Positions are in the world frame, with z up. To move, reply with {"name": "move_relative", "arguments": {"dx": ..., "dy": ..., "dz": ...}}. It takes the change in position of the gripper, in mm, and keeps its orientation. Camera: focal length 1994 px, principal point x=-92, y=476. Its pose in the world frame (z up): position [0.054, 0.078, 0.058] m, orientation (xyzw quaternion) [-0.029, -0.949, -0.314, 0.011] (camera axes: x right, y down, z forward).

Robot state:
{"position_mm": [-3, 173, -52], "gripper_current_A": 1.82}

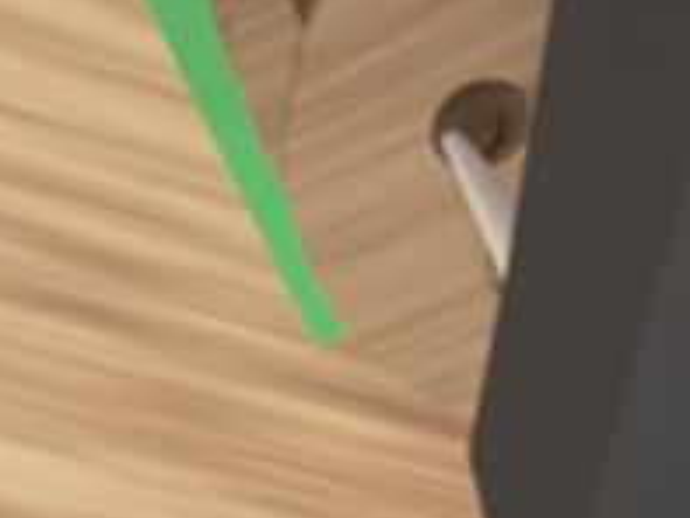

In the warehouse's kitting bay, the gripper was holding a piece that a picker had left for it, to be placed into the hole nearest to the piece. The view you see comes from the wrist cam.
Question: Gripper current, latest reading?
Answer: 1.82 A
